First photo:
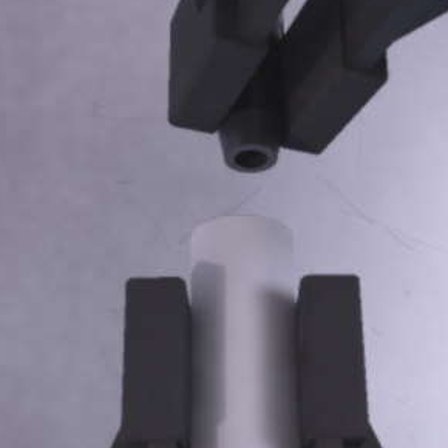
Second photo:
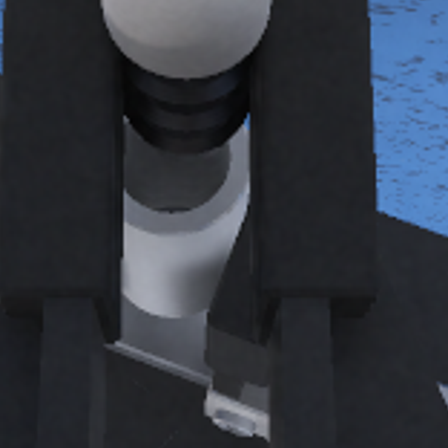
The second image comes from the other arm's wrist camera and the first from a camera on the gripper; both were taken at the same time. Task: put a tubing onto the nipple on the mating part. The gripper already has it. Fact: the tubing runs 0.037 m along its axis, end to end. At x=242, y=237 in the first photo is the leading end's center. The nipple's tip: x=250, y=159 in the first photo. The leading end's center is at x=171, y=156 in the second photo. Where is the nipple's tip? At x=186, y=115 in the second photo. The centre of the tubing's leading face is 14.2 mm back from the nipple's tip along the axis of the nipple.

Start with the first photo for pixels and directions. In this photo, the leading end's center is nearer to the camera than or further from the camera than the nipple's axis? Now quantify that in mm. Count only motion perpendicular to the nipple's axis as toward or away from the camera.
0.3 mm further

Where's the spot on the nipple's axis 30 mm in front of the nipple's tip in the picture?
x=254, y=328

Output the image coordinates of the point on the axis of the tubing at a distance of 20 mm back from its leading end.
x=244, y=355

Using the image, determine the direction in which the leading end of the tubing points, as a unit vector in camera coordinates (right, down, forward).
[-0.02, -0.95, 0.32]

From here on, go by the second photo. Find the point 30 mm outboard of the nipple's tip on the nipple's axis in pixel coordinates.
x=186, y=209

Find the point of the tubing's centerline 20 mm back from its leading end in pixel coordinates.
x=173, y=212

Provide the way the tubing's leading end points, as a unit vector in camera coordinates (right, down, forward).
[0.00, -0.35, -0.94]

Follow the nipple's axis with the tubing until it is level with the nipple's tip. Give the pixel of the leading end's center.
x=170, y=107

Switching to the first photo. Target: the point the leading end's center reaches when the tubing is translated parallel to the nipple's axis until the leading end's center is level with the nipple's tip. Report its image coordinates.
x=240, y=160
